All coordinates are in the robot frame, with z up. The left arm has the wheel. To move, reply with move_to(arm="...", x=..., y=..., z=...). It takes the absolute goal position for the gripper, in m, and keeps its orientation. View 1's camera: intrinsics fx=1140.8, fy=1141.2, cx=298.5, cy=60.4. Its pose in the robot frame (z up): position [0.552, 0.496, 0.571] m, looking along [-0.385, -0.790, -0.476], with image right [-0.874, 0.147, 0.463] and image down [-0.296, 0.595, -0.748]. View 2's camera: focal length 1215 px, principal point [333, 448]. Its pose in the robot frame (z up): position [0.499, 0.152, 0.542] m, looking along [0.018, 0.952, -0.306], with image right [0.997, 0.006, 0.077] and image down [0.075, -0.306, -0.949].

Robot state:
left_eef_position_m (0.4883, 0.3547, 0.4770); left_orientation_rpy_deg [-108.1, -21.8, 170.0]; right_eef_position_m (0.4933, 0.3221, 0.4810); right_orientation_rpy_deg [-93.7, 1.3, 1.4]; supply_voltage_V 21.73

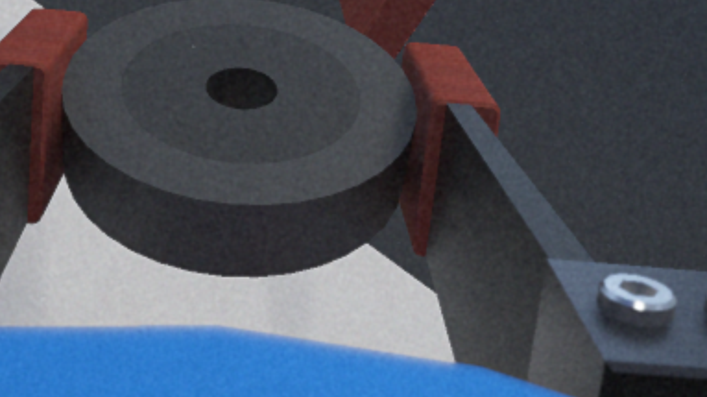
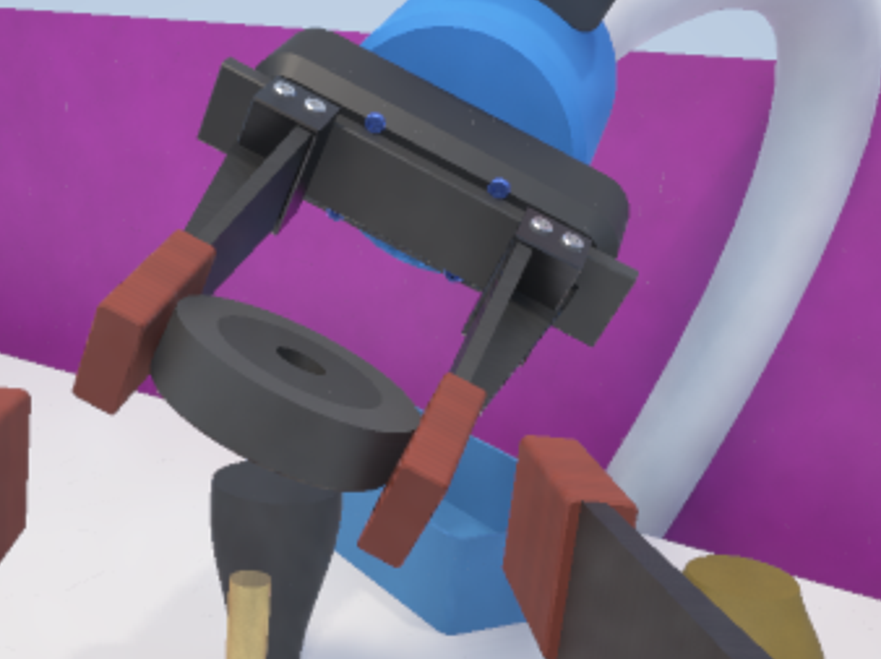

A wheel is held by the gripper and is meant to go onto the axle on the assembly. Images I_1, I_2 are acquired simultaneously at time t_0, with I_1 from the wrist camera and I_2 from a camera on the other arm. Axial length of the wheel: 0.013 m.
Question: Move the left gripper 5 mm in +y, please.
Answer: move_to(arm="left", x=0.4883, y=0.3597, z=0.4770)

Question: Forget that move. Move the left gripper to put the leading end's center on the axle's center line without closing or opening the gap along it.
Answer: move_to(arm="left", x=0.4860, y=0.3609, z=0.4770)
